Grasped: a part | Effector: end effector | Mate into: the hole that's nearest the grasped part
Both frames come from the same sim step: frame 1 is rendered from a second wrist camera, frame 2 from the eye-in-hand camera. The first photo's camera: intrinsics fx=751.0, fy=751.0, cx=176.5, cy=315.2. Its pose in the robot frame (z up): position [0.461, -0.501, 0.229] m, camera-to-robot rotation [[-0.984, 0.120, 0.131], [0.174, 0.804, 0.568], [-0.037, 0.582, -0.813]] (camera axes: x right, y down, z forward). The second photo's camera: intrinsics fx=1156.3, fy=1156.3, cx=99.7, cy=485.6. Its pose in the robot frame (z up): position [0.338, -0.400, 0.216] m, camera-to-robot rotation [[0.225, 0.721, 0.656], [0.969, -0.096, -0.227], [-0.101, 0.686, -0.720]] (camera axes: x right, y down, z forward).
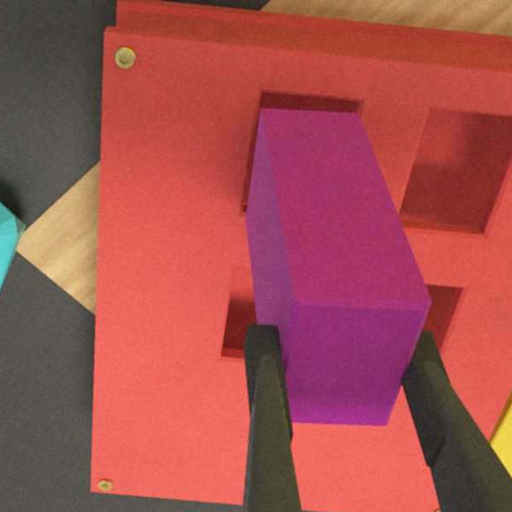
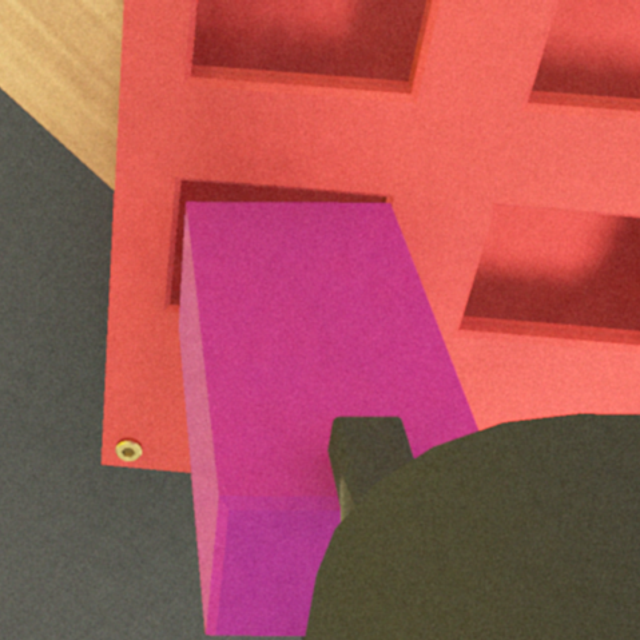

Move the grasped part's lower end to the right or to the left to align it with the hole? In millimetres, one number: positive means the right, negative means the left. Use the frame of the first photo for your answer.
+0.5
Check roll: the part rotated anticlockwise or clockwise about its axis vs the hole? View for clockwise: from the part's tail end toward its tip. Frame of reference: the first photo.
anticlockwise
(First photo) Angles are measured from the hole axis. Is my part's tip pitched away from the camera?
No.
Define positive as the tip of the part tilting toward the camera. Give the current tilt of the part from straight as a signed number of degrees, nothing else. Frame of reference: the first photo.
6.1
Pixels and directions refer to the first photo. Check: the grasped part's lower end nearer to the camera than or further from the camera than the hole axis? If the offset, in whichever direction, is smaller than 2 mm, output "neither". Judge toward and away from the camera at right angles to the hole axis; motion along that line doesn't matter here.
neither
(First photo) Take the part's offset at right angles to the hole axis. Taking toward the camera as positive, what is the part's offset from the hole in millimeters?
-1.0 mm
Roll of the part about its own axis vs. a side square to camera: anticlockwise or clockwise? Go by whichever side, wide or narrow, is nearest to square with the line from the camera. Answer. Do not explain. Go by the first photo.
clockwise
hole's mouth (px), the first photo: (298, 160)
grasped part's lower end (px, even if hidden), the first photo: (298, 167)
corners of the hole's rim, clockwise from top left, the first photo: (261, 92), (360, 102), (332, 222), (242, 213)
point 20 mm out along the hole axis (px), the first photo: (306, 193)
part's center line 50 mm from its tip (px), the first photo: (325, 284)
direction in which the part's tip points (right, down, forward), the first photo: [0.00, -0.66, 0.75]
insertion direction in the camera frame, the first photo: [0.04, -0.58, 0.81]
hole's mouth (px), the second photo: (273, 256)
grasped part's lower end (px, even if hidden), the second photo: (279, 264)
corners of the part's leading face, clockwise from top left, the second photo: (192, 205), (380, 206), (360, 318), (185, 318)
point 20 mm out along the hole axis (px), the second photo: (274, 322)
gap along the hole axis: 2.2 mm
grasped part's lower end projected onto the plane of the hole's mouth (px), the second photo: (279, 257)
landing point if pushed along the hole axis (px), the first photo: (297, 164)
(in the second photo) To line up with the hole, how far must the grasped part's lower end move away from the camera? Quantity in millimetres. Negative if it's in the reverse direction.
-0.3
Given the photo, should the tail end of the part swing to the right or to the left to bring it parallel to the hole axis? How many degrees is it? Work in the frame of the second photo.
left, 5.9 degrees
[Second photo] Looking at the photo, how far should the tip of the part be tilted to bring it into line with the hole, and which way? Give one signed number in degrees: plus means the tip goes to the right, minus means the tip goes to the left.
5.9°
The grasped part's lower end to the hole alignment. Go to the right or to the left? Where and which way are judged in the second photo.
left
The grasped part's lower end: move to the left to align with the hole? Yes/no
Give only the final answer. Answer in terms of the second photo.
yes
